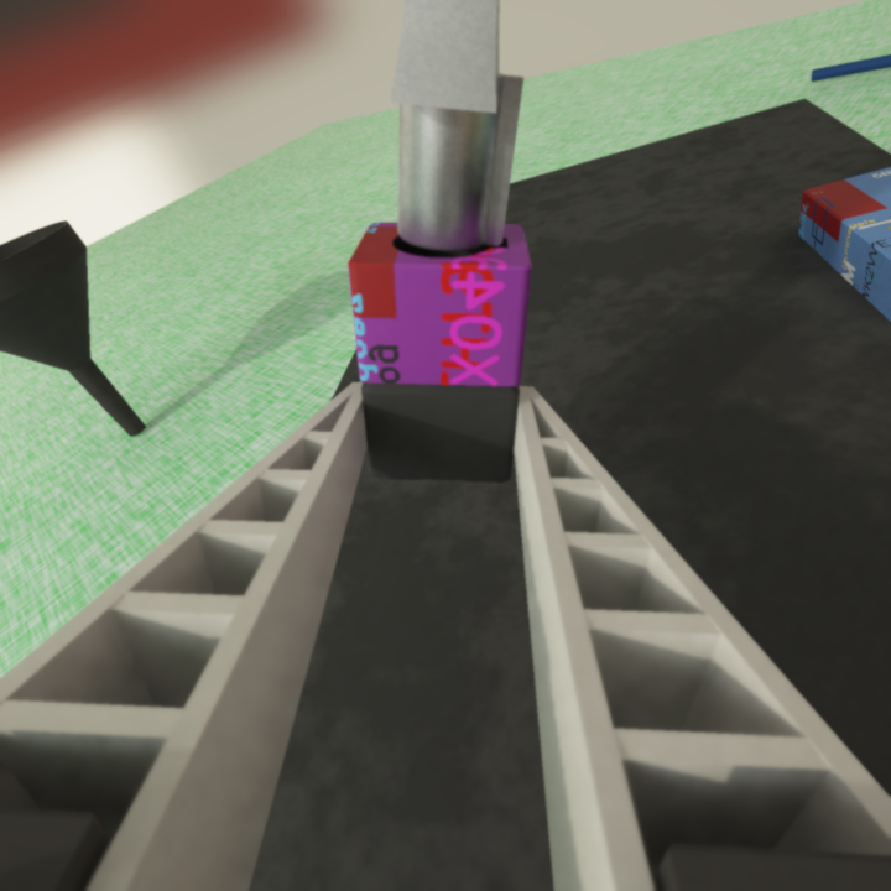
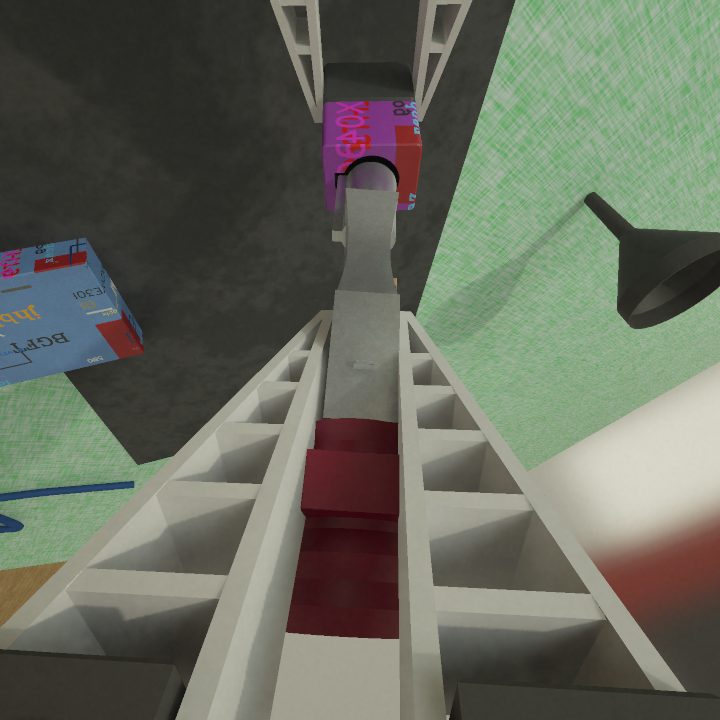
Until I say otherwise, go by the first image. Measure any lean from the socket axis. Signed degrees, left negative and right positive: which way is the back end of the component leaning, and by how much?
+4°
